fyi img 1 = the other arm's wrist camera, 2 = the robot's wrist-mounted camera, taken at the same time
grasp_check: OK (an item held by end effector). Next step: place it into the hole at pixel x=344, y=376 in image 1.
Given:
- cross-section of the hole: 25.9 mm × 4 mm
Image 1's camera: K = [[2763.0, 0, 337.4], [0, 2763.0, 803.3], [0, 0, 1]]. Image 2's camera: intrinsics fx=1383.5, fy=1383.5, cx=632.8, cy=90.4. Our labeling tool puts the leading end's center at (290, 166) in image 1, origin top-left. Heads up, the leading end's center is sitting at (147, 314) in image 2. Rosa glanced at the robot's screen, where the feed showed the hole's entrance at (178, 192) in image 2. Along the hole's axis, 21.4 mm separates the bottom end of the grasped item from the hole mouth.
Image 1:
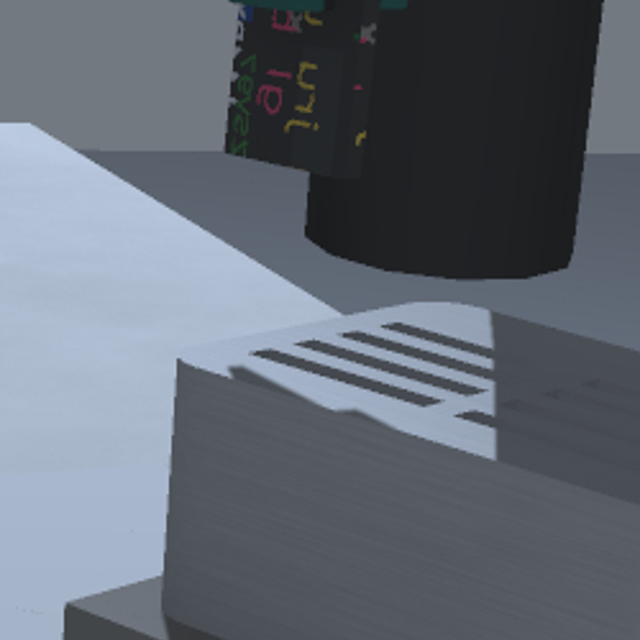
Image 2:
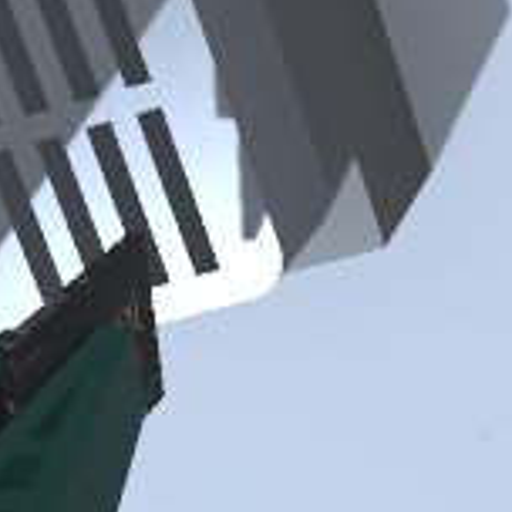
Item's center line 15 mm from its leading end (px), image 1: (305, 28)
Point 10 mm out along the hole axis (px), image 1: (352, 288)
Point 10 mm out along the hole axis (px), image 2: (153, 213)
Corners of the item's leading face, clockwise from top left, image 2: (129, 231), (144, 231), (165, 394), (150, 394)
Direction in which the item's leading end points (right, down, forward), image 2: [0.12, -0.29, 0.95]
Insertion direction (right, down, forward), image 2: [0.03, -0.22, 0.98]
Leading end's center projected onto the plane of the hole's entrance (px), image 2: (201, 260)
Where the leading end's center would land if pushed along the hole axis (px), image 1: (274, 354)
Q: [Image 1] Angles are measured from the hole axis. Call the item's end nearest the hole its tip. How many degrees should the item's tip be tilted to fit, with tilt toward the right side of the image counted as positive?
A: 1.6°
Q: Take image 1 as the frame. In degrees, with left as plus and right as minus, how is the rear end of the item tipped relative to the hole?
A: -1.6°
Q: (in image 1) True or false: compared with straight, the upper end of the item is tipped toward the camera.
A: False
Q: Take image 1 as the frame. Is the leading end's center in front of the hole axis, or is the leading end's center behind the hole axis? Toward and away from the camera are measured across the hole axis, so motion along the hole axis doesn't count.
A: Behind
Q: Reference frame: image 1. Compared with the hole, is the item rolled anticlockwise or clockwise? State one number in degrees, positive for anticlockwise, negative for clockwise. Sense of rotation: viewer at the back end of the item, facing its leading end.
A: -15.5
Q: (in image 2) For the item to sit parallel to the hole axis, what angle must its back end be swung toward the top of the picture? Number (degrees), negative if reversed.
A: 4.5
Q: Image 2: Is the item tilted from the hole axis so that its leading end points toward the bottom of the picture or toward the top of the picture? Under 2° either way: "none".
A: Up
